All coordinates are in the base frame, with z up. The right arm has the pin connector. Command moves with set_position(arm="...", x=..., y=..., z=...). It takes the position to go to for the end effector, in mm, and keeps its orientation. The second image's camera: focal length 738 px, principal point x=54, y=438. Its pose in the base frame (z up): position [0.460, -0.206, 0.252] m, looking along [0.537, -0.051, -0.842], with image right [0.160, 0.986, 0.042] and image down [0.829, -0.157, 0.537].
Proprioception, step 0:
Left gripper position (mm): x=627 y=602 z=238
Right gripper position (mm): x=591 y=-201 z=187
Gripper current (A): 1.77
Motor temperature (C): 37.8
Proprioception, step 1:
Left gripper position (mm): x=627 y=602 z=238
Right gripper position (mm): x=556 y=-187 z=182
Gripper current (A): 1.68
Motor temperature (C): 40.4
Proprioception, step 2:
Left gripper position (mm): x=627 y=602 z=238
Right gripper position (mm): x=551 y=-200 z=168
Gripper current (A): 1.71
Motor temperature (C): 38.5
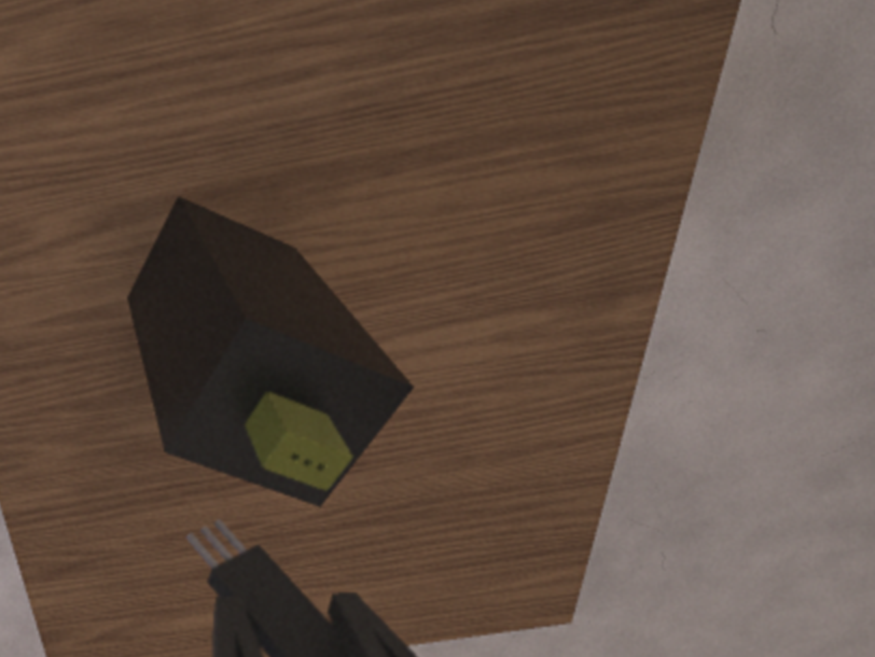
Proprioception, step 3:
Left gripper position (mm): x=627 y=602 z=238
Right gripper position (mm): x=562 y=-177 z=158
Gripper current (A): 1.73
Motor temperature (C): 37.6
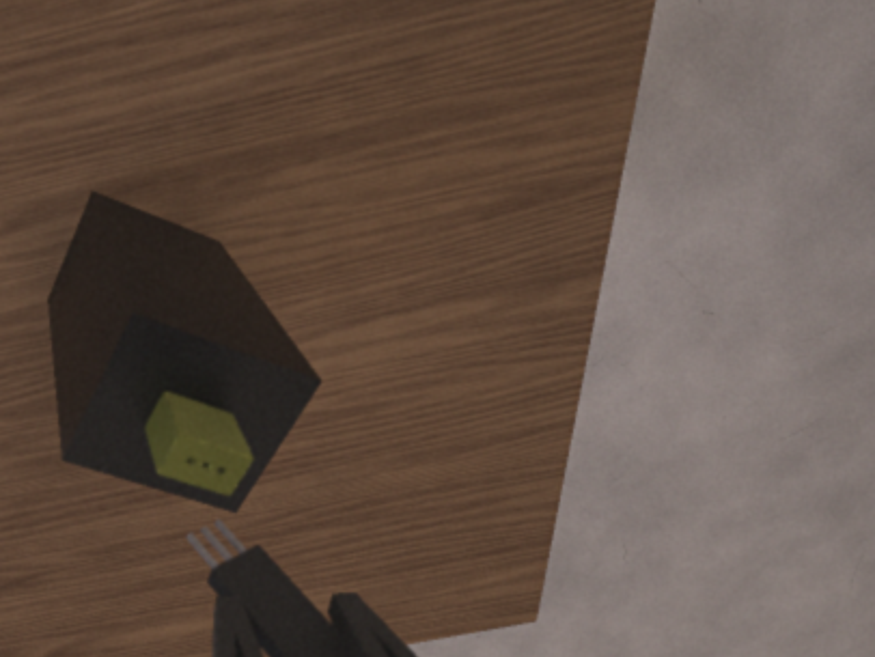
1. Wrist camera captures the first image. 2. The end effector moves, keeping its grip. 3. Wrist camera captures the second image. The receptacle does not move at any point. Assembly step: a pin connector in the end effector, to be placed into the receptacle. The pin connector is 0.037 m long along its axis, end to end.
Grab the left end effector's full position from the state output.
x=627 y=602 z=238
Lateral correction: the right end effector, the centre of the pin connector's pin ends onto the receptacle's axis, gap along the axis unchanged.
set_position(arm="right", x=557, y=-174, z=158)
